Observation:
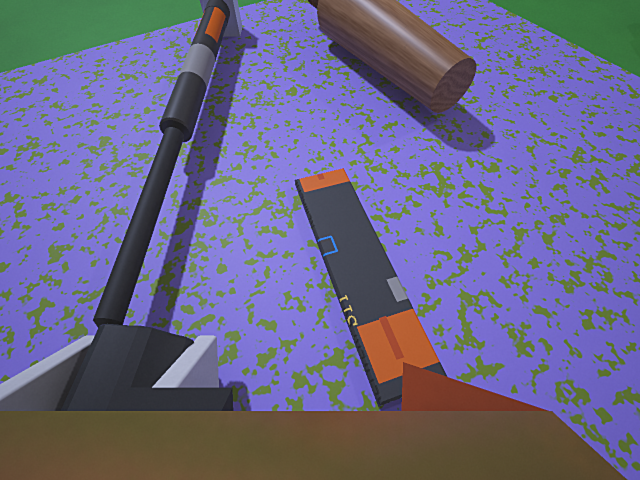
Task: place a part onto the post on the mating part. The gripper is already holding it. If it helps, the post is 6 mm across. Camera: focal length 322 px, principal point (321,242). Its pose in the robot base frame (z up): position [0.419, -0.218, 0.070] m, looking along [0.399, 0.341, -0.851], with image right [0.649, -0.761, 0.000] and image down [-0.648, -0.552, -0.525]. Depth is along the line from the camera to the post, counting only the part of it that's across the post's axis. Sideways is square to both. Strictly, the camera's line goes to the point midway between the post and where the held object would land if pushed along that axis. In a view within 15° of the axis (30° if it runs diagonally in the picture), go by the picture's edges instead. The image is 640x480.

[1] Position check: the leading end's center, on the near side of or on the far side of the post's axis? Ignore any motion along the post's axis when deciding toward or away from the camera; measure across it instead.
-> Near side

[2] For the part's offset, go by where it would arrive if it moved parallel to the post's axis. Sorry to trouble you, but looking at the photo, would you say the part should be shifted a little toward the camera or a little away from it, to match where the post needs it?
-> away

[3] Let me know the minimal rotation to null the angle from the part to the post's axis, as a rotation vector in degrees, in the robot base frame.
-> [0, 0, 5]

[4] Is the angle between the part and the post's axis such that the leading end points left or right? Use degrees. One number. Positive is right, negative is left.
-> 4.3

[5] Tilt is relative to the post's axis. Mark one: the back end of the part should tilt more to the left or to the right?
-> right

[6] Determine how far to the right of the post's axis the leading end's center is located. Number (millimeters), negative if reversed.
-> 9.3

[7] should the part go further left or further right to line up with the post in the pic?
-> further left

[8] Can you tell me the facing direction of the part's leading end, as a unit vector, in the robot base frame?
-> [0.81, 0.58, 0.00]
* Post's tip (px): (105,328)
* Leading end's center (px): (151,338)
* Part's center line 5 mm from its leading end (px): (142,362)
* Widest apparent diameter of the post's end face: 16 px
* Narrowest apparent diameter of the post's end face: 4 px
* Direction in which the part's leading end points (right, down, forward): [0.09, -0.85, 0.52]
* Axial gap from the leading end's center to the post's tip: 2.4 mm
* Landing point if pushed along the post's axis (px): (154,327)
